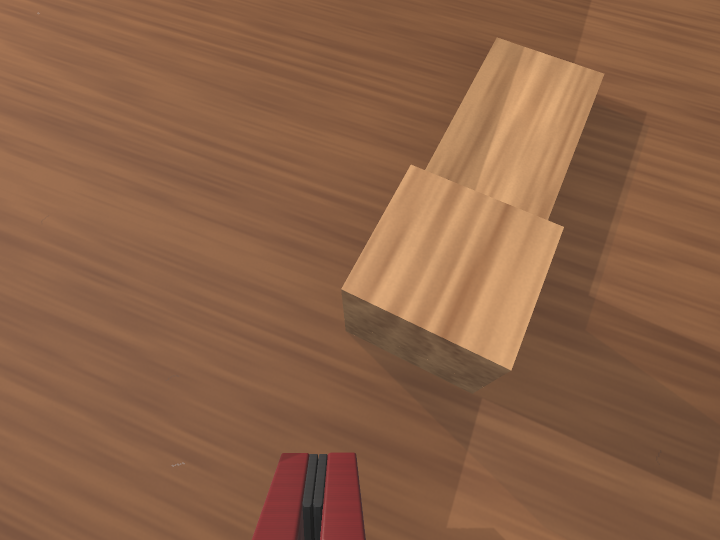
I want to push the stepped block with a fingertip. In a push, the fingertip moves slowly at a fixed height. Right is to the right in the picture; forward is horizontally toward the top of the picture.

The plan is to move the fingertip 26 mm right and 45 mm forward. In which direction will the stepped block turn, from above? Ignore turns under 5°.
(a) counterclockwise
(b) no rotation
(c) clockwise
b
